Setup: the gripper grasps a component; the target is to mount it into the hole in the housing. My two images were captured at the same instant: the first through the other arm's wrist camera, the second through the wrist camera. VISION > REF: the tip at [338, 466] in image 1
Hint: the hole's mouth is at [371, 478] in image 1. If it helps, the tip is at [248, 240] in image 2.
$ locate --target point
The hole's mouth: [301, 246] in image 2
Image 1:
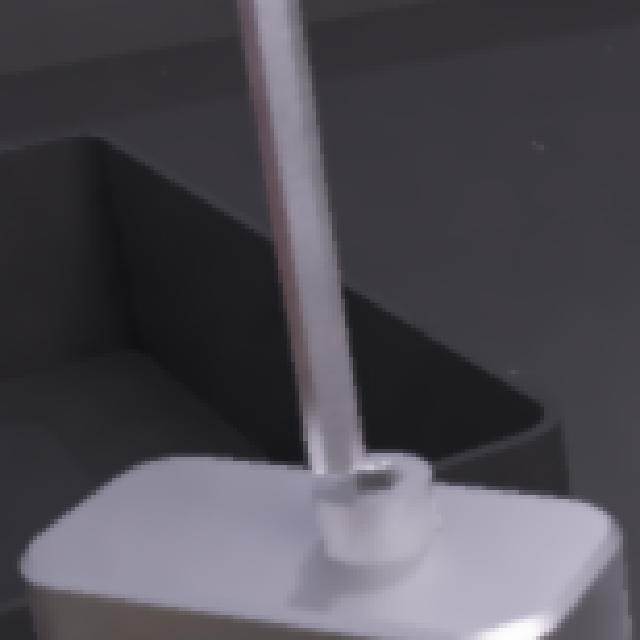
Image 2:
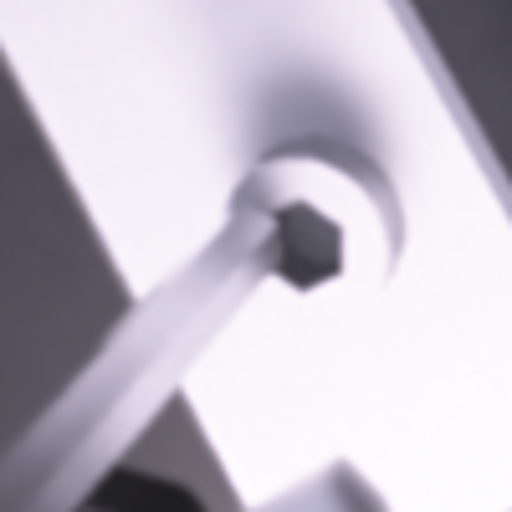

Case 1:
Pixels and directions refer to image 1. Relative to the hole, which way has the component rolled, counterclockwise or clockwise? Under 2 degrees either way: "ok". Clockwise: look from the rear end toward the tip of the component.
counterclockwise
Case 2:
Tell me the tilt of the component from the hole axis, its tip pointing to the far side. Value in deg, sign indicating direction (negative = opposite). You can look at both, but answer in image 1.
-0.7
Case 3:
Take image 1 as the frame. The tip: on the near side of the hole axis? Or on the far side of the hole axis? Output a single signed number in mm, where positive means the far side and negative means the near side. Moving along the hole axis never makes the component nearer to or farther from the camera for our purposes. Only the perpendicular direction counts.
-0.6
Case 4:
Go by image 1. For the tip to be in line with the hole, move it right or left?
right
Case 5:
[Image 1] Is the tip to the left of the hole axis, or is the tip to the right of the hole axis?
left
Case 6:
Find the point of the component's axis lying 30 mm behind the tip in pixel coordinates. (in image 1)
[275, 46]
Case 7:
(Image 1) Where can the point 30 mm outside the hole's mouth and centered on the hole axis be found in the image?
[310, 68]
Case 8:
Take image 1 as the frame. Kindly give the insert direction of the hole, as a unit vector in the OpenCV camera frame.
[0.08, 0.88, 0.47]
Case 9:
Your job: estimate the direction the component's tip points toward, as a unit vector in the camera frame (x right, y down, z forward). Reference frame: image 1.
[0.08, 0.89, 0.46]
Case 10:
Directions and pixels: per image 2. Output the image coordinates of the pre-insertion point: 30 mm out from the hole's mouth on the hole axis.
[137, 437]
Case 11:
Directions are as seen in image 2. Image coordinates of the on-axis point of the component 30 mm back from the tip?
[82, 426]
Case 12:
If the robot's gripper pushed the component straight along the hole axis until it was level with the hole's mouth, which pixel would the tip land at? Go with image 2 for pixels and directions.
[257, 231]
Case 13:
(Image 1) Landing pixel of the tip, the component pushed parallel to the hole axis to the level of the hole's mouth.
[341, 487]
